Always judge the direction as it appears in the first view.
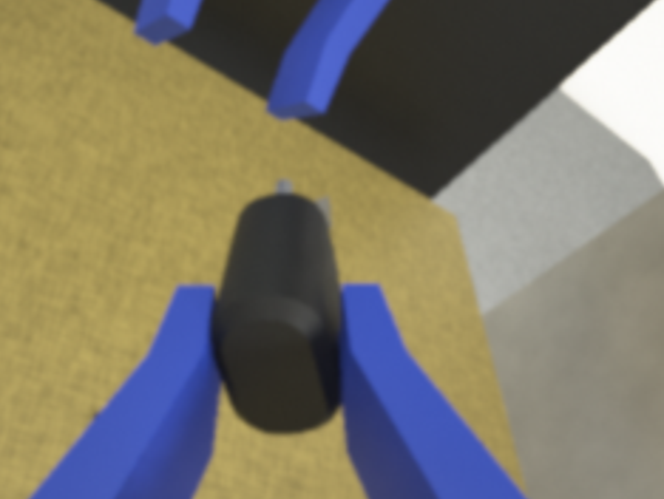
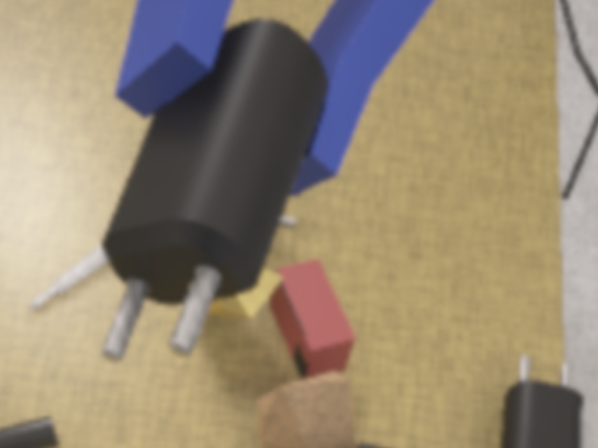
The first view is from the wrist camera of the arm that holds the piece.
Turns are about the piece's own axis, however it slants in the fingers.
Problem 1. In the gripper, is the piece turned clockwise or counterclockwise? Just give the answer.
counterclockwise
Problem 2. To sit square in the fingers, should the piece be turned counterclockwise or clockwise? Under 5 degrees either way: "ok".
clockwise
